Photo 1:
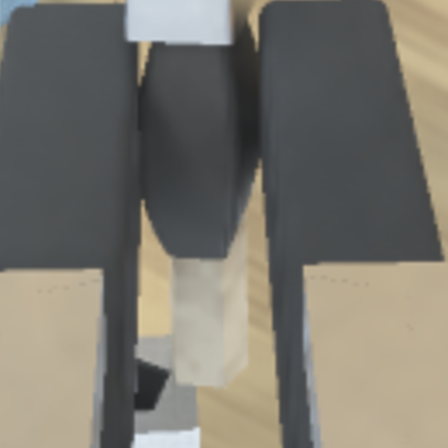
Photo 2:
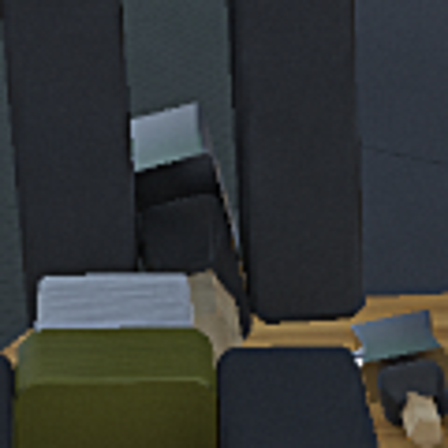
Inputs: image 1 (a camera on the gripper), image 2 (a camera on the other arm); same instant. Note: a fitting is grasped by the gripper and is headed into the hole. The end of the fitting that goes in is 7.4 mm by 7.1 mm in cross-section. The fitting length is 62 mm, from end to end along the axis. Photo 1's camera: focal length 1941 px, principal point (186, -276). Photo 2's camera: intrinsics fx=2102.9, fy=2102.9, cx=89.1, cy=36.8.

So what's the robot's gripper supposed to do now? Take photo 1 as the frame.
Swing the fitting's back end 8° to the near side, pivoting on its tip. Twist it 14° counterclockwise, as seen from its back end. Move the fitting 8.1 mm left and 0.9 mm to the near side. Then guide it straight in.
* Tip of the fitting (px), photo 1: (207, 369)
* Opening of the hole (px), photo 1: (120, 384)
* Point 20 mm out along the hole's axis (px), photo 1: (113, 196)
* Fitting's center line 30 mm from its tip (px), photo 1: (200, 64)
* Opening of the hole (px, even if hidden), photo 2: (115, 345)
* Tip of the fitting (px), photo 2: (202, 347)
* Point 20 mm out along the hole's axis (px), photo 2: (113, 259)
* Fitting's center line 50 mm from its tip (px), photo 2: (185, 210)
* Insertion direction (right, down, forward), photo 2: [0.00, 0.30, -0.95]
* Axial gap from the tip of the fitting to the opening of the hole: 0.6 mm
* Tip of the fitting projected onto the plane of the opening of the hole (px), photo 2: (202, 350)
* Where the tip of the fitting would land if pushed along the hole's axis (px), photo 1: (207, 375)
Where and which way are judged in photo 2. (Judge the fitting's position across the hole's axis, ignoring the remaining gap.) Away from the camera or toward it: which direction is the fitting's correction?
Toward the camera.
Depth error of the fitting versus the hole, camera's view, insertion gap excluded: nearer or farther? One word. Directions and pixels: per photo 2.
farther
